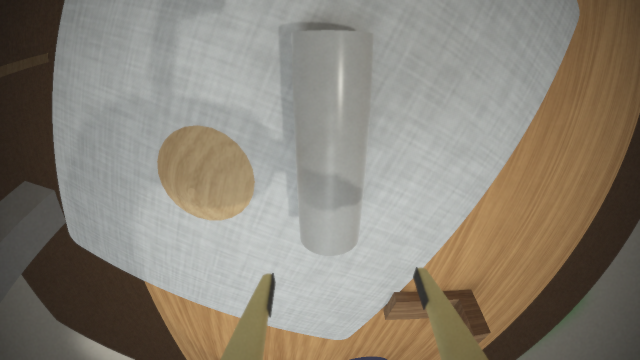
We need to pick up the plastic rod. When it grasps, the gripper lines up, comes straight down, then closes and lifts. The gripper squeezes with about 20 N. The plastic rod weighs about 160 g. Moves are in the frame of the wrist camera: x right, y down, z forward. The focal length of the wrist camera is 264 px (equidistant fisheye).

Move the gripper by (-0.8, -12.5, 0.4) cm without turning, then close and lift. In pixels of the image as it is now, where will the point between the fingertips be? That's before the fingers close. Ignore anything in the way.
(327, 12)

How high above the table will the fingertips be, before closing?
2.5 cm

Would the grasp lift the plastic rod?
No

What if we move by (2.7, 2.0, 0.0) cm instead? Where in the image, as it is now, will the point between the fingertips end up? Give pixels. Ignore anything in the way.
(401, 313)

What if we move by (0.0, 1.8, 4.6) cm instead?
(338, 277)

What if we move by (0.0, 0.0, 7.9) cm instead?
(335, 238)

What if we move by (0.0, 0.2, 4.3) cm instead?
(339, 254)
